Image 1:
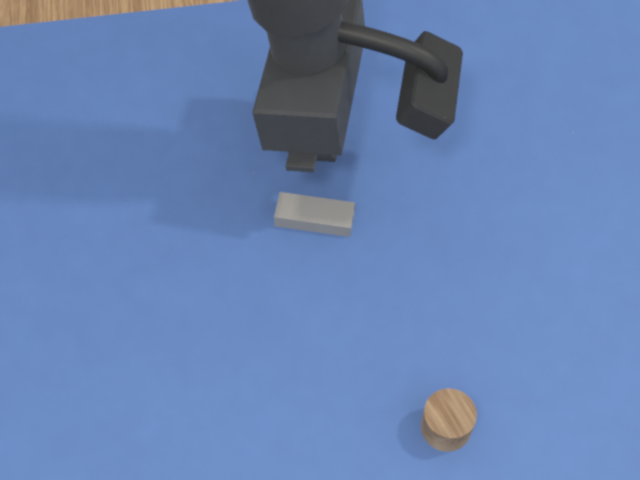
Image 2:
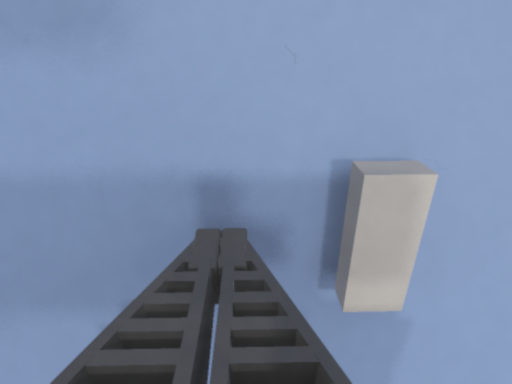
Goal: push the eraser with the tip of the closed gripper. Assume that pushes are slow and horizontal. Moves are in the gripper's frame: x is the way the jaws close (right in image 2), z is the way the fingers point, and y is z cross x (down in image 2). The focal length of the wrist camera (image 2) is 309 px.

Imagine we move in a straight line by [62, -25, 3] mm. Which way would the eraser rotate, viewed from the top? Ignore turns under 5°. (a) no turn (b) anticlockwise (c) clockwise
c

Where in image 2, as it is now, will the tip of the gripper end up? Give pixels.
[408, 181]

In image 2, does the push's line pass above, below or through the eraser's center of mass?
Above it
